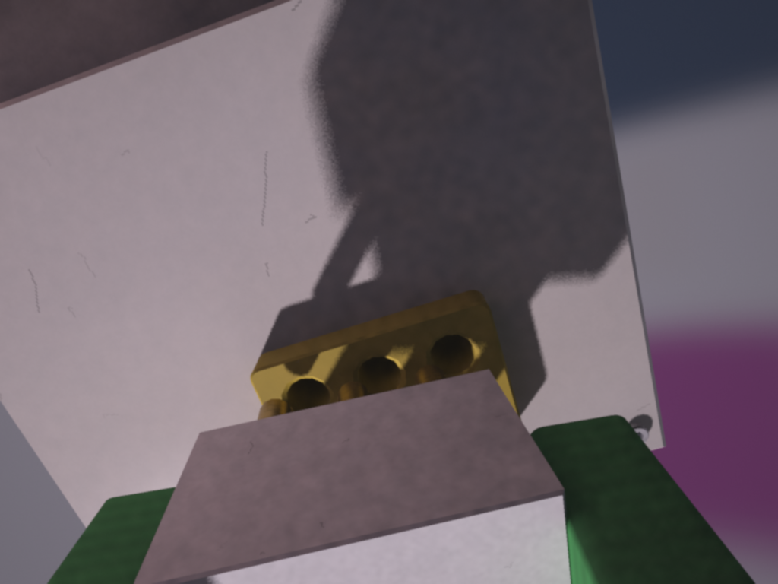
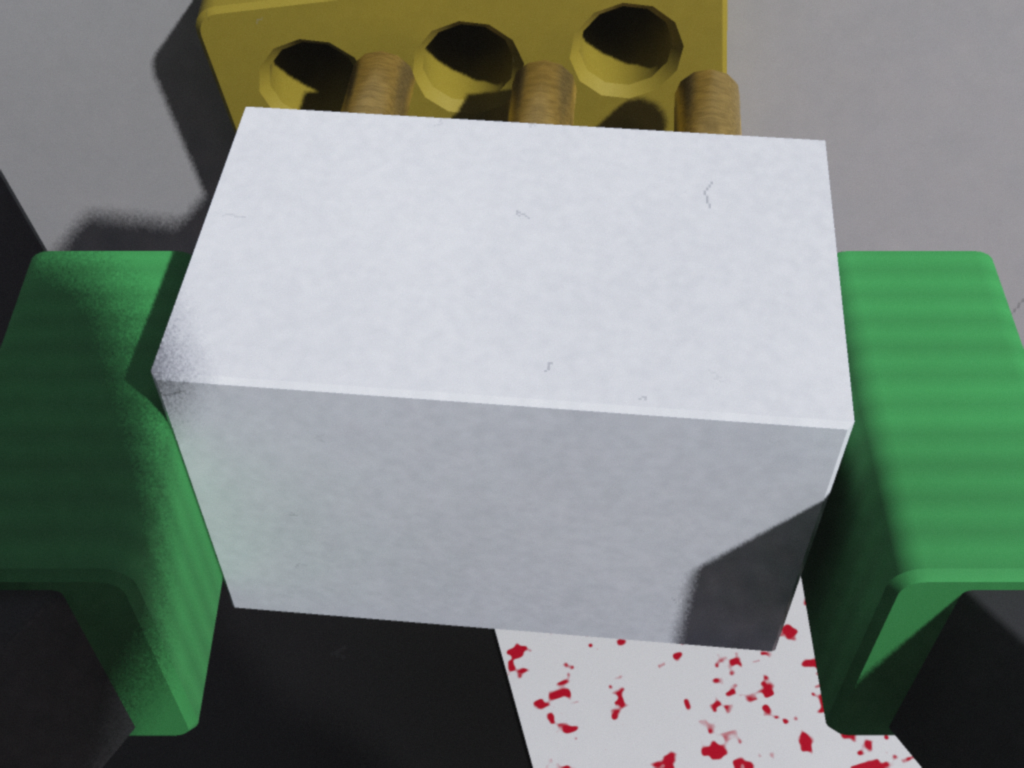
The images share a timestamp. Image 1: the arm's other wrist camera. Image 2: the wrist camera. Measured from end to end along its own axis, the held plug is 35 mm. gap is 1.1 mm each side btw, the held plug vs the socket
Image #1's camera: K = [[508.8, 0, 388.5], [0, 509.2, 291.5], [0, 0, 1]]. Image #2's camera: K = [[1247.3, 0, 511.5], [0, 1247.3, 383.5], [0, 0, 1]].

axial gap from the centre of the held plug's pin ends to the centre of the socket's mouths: 3 mm
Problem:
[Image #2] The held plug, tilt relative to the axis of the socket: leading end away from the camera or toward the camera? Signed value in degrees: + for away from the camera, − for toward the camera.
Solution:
0
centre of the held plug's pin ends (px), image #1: x=361, y=428
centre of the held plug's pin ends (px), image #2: x=542, y=150
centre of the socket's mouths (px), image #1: x=391, y=409
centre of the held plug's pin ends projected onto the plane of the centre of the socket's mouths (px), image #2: x=542, y=126
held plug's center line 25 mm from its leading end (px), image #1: x=372, y=557
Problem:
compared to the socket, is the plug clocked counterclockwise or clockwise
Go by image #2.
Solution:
clockwise
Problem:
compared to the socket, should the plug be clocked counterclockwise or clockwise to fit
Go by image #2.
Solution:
counterclockwise
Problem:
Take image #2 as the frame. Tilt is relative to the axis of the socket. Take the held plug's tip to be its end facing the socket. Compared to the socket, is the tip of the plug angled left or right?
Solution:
Right.
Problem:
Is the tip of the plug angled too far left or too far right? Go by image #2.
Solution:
Too far right
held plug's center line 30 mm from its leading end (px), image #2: x=506, y=462
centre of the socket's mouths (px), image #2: x=479, y=131
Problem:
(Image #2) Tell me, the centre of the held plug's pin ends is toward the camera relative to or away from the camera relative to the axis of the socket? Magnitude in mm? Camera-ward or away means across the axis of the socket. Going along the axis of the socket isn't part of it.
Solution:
toward, 1 mm
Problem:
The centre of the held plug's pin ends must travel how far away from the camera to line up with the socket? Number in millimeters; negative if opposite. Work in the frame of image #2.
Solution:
1
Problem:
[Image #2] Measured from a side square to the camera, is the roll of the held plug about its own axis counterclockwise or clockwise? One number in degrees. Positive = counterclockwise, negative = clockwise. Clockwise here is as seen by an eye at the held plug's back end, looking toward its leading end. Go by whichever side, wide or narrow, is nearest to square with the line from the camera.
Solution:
4
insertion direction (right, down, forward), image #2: [0.00, -0.77, 0.64]
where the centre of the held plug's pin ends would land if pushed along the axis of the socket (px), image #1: x=361, y=417
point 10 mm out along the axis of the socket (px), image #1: x=392, y=448
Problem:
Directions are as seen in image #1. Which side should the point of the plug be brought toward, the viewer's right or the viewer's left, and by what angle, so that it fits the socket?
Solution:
The viewer's right, 5°
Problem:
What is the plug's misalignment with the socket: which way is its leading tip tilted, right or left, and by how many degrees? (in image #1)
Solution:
Left, 5 degrees
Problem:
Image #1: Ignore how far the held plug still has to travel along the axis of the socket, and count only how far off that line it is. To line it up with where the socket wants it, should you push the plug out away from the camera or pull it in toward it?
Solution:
Pull in
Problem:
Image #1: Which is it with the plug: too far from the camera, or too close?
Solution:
Too far from the camera, 2 mm.
